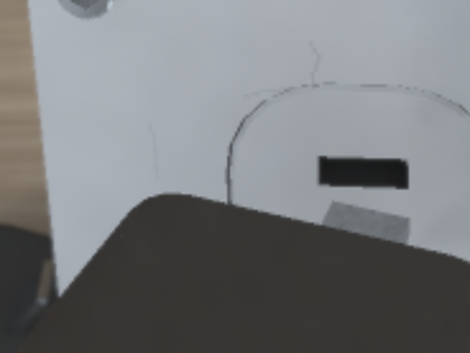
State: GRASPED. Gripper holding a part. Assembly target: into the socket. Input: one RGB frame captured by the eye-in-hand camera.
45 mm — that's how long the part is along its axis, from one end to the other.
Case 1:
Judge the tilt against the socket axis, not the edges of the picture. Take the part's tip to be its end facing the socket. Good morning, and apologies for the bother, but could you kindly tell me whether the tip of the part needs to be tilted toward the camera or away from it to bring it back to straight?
Toward
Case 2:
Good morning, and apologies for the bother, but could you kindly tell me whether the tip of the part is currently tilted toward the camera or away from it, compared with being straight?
Away
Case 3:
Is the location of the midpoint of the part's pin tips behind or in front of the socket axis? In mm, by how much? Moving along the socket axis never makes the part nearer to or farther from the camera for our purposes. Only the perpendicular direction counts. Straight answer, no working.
0.8 mm in front
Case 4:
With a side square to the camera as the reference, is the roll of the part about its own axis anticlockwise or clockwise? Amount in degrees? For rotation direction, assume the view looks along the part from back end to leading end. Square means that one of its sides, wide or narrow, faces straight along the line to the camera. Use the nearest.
17° anticlockwise
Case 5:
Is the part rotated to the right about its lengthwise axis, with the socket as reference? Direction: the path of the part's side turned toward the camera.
Yes
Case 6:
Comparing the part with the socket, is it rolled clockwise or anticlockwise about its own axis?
Clockwise
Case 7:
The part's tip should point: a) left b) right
a
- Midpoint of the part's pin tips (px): [368, 287]
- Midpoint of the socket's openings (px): [364, 236]
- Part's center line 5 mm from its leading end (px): [353, 325]
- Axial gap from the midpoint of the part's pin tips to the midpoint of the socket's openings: 7.2 mm
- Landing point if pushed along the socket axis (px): [369, 229]
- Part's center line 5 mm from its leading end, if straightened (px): [367, 333]
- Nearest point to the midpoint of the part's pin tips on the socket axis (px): [363, 295]
